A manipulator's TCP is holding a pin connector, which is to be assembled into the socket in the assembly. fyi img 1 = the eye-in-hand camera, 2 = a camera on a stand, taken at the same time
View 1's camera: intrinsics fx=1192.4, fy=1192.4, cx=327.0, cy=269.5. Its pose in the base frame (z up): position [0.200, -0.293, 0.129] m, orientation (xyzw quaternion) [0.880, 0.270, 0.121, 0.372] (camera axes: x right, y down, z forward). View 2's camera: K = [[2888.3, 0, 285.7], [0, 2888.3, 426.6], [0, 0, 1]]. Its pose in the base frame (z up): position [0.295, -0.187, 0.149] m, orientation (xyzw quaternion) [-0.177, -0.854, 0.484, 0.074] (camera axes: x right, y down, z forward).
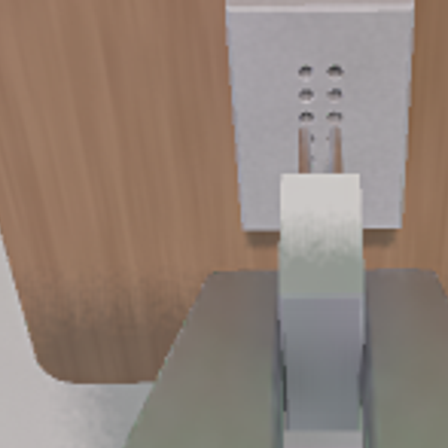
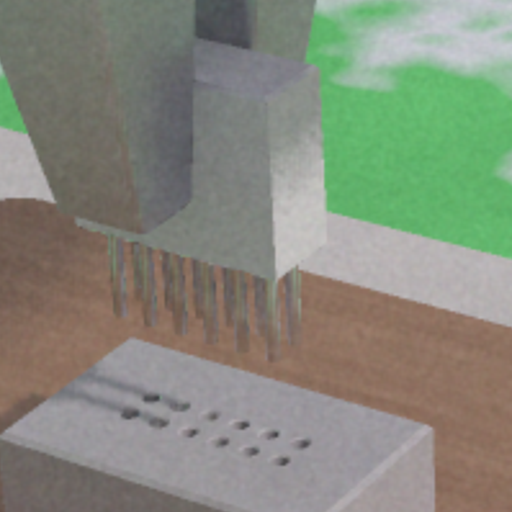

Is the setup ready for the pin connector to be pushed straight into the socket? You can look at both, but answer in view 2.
Yes. It's lined up and straight, so guide it straight in.
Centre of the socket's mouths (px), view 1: [321, 129]
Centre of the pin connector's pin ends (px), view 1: [320, 188]
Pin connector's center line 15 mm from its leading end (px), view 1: [321, 317]
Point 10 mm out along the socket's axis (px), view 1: [322, 204]
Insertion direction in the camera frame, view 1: [-0.01, -0.72, 0.69]
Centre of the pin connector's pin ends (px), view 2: [207, 328]
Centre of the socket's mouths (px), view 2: [213, 427]
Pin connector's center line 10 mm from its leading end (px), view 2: [198, 197]
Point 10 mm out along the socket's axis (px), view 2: [205, 302]
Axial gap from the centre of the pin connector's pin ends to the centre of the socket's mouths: 8 mm
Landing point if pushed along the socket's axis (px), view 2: [213, 427]
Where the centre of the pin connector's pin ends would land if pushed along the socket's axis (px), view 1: [320, 130]
